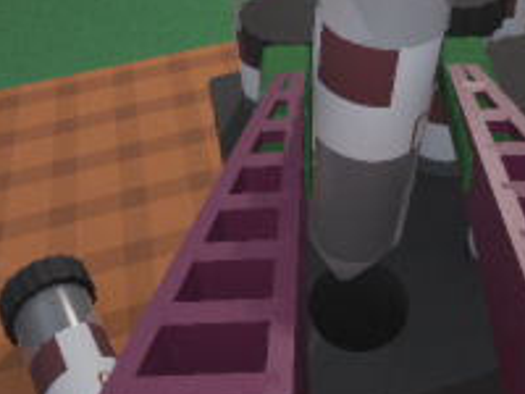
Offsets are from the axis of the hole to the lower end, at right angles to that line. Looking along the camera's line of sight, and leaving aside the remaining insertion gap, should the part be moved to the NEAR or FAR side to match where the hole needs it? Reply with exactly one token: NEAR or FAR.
NEAR
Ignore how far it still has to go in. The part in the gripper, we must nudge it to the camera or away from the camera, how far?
To the camera, 4.8 mm.
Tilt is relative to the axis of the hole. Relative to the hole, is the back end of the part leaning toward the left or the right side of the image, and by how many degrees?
Toward the right side, 6 degrees
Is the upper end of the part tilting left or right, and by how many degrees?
Right, 6 degrees
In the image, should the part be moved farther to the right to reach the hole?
Yes
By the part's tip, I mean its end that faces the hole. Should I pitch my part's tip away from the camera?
No.
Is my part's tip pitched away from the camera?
Yes.
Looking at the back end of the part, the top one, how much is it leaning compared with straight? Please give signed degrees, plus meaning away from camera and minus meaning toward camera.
-4°
